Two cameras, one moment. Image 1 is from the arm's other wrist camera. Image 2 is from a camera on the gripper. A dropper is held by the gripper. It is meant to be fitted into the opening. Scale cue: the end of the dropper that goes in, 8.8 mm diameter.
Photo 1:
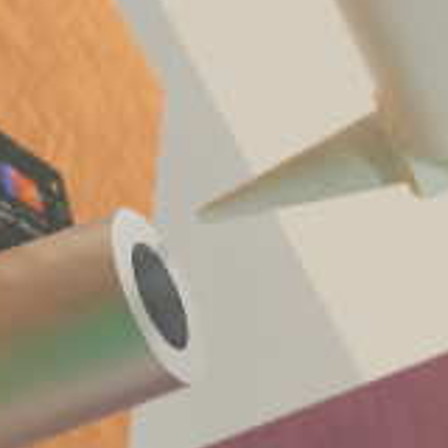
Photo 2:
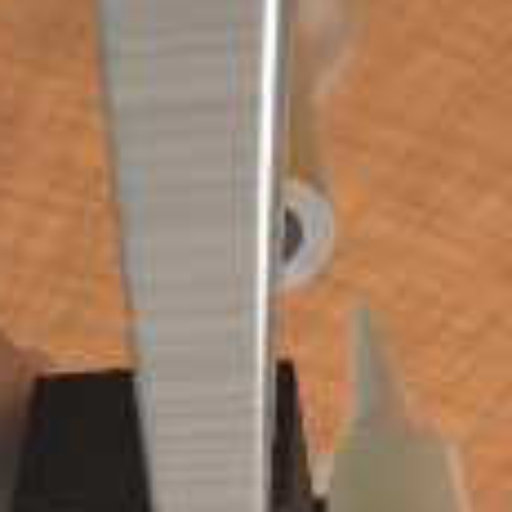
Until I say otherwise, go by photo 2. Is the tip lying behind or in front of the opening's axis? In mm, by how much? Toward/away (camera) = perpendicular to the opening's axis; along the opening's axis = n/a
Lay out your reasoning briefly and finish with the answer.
Photo 2: tip at [360, 304], opening at [249, 238]
Photo 1: tip at [200, 216], opening at [161, 296]
Let g be the gap along the axis, d the offset away from photo 2's camera, and s the offset to the right in photo 2
s ≈ 10.7 mm
In photo 2 it looks 8.3 mm out along the axis: 0.67 g + 0.74 d - 0.04 s = 8.3
In photo 1 it looks 6.6 mm out along the axis: 0.96 g + 0.27 d + 0.11 s = 6.6
Solving: g = 3.1 mm, d = 9.0 mm
Answer: 9.0 mm behind
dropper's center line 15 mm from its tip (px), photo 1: [333, 167]
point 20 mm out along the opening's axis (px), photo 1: [360, 221]
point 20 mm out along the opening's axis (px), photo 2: [262, 378]
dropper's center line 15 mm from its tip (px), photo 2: [377, 408]
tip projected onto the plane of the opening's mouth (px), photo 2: [356, 284]
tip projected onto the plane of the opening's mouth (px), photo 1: [172, 227]
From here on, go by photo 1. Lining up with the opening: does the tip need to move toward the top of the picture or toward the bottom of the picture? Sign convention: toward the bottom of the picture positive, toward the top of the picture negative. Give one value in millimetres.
6.1
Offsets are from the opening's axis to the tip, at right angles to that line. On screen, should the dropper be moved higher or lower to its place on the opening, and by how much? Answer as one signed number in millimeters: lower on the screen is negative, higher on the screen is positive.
-6.1 mm
